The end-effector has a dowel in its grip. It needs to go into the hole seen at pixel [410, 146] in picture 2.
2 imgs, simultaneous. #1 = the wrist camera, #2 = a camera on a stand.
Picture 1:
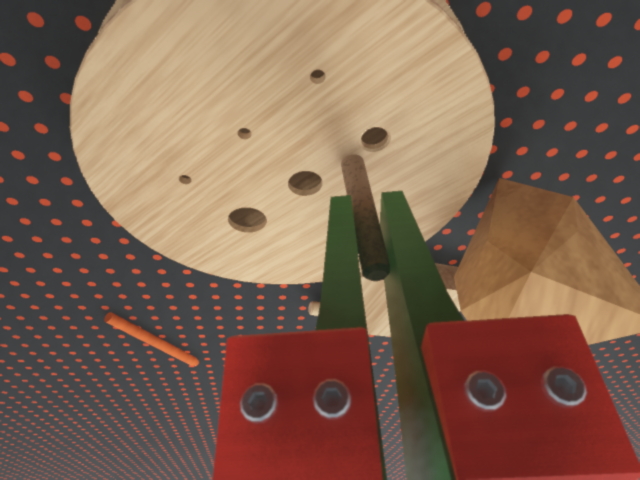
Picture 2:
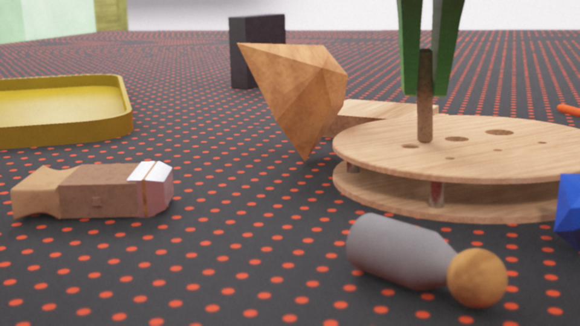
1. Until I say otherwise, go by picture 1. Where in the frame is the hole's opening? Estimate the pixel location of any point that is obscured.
[374, 139]
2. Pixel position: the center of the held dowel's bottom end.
[351, 161]
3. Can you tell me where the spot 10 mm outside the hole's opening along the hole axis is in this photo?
[381, 169]
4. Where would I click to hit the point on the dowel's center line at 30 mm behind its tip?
[373, 259]
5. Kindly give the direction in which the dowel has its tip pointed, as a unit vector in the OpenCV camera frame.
[-0.08, -0.76, 0.64]
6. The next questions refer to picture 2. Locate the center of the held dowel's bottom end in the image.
[425, 142]
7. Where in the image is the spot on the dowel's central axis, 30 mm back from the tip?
[424, 60]
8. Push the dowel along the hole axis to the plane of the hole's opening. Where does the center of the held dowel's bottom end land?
[425, 142]
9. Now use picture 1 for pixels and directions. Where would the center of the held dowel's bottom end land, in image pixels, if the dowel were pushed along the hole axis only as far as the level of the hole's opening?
[351, 160]
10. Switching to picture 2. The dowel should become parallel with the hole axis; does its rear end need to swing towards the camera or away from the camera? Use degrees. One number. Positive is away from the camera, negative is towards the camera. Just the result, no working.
2
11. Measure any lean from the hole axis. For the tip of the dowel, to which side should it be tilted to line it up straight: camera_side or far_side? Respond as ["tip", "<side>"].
["tip", "camera_side"]
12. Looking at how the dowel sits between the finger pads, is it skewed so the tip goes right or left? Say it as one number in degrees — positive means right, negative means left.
4
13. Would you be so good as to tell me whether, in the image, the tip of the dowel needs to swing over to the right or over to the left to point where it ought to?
It needs to swing 2° over to the left.
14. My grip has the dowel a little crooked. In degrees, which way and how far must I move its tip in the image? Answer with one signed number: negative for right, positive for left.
2°
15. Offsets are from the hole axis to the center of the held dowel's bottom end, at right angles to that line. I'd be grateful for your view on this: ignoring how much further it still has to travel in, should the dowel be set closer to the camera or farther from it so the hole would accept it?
closer
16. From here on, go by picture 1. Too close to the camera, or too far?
Too far.
